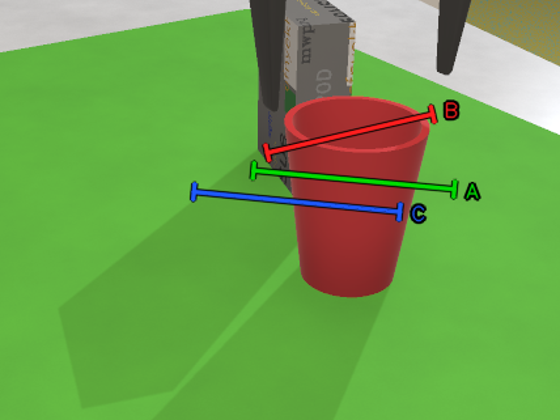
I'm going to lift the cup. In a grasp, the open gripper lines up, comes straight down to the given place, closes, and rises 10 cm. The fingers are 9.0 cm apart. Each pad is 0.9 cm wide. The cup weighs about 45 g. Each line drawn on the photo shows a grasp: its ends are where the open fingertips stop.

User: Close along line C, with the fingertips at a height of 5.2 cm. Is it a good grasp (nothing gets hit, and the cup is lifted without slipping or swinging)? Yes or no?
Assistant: No
